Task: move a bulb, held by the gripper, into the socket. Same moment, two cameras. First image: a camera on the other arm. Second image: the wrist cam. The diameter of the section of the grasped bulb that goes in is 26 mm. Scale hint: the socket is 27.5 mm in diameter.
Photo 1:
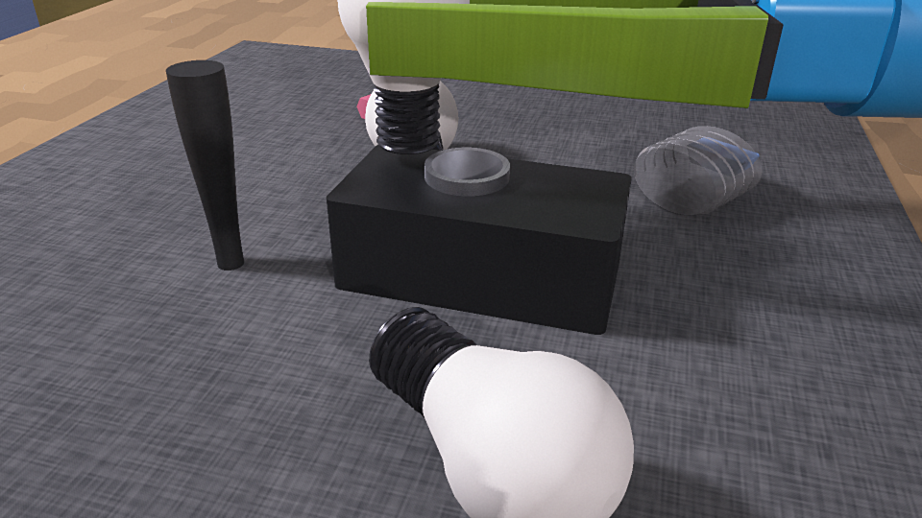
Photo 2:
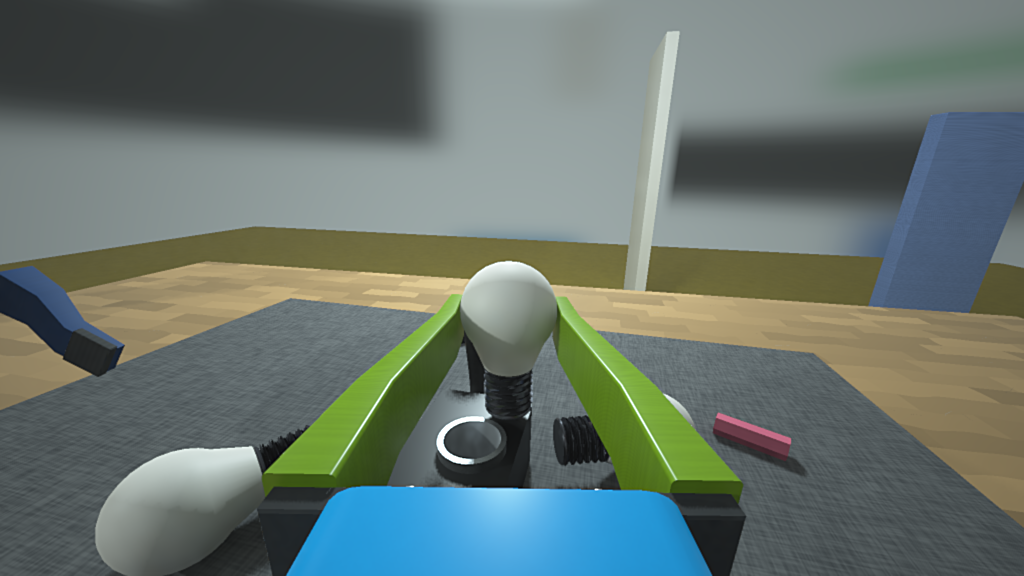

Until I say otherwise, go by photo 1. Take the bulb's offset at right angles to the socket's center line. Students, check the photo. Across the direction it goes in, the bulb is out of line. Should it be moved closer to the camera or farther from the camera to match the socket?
Closer
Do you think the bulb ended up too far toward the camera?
No
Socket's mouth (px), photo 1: (467, 164)
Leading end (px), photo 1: (408, 142)
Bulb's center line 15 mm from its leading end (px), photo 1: (407, 107)
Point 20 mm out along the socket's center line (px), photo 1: (468, 114)
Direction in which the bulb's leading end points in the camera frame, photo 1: [-0.01, 0.84, 0.54]
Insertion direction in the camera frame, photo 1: [-0.01, 0.85, 0.53]
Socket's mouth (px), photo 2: (472, 438)
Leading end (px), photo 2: (508, 406)
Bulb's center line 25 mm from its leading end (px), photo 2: (508, 365)
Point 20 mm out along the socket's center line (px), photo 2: (471, 402)
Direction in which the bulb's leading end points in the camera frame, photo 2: [-0.01, 0.95, 0.30]
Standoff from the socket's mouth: 1.2 mm
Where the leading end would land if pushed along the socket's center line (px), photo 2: (508, 408)
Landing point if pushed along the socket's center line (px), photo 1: (408, 145)
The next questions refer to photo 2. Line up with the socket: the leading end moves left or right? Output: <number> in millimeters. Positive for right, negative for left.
-18.4
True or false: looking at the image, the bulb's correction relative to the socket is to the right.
False
